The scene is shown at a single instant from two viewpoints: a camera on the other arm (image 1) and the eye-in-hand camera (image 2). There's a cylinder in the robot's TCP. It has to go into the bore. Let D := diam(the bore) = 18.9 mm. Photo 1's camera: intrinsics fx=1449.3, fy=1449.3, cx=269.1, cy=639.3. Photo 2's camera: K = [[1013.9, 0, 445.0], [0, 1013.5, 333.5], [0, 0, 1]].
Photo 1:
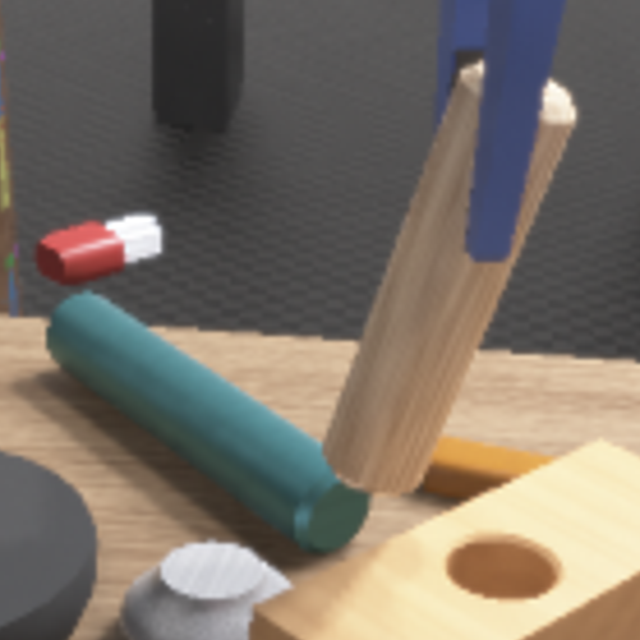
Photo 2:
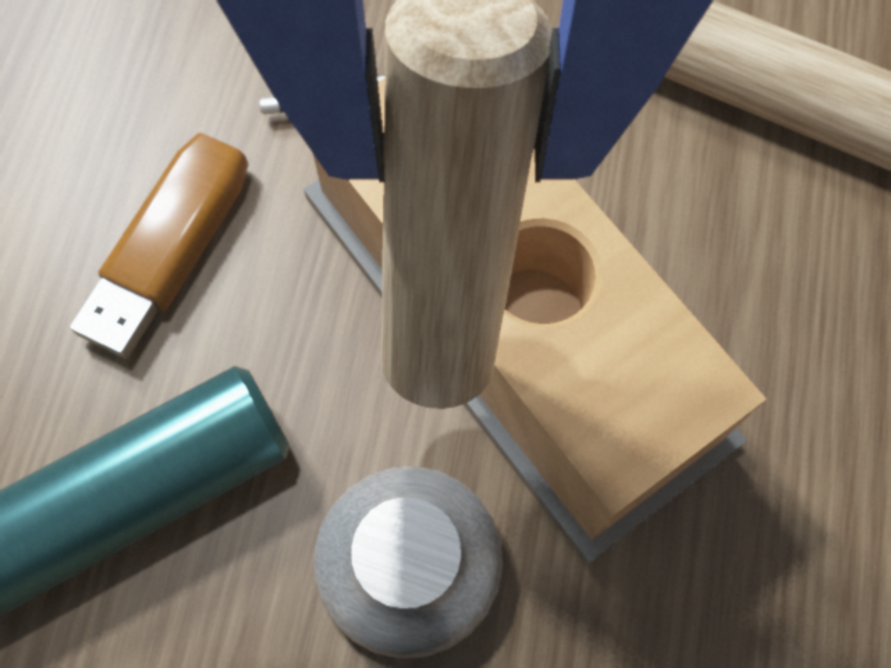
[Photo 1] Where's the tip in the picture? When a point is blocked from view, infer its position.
[367, 471]
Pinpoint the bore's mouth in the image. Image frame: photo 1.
[500, 565]
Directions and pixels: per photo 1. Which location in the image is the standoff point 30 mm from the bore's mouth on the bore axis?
[525, 402]
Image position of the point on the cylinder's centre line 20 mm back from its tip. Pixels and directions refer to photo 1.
[407, 371]
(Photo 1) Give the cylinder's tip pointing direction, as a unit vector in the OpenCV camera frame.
[-0.29, 0.75, 0.59]
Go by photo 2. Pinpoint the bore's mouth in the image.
[542, 271]
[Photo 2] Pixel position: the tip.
[437, 366]
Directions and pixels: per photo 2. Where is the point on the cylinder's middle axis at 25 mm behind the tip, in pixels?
[446, 270]
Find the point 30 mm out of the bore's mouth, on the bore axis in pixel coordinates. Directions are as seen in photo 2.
[560, 189]
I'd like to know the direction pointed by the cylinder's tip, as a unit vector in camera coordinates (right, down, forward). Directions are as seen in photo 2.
[-0.06, 0.57, 0.82]
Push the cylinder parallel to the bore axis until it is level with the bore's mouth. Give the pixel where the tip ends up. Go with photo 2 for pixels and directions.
[437, 381]
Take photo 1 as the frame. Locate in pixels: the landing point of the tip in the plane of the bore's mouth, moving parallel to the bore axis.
[364, 510]
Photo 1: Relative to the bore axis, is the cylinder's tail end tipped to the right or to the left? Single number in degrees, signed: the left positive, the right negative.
-15.0
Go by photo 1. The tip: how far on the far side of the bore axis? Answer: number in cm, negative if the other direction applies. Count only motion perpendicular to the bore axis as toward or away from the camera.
1.29
